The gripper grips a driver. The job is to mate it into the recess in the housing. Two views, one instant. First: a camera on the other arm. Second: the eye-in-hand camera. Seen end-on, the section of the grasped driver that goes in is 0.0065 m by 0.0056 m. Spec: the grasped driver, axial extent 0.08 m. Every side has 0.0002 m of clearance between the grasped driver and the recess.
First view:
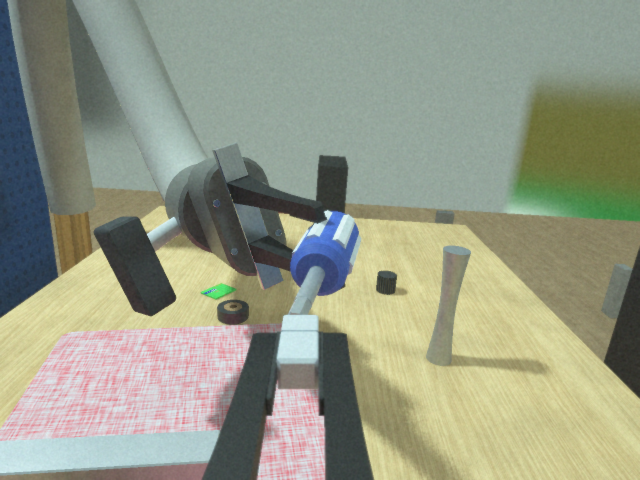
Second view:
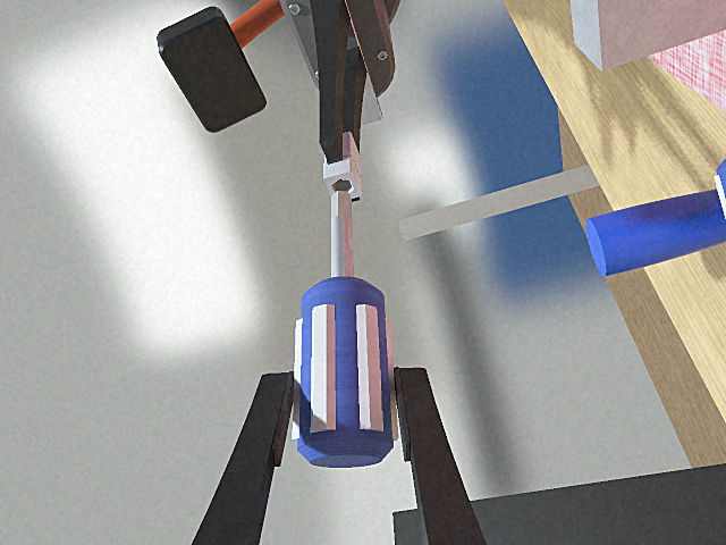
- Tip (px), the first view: (295, 319)
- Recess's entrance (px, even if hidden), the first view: (301, 329)
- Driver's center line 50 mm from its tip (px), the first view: (324, 257)
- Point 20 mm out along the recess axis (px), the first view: (303, 300)
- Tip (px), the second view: (341, 195)
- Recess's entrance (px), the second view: (342, 187)
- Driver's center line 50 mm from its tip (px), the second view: (343, 342)
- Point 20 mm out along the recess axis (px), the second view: (342, 229)
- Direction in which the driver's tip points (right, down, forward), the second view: [-0.03, -0.87, 0.50]
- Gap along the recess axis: 6.6 mm
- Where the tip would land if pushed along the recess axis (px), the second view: (341, 182)
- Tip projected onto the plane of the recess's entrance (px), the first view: (294, 329)
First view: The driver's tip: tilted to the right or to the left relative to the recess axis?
Left
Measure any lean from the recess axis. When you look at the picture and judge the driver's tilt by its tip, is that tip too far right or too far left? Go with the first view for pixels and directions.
The tip is too far left.
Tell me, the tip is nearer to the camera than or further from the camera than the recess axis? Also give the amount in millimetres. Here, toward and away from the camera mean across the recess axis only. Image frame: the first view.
Further, 0.4 mm
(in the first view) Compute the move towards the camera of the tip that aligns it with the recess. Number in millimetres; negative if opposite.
0.4
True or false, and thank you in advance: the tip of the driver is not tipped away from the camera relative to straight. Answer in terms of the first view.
False
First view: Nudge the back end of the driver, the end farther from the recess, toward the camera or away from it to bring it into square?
Away from it
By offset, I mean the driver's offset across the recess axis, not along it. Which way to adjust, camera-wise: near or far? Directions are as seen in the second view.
Far.
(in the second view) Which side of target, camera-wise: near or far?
Near.
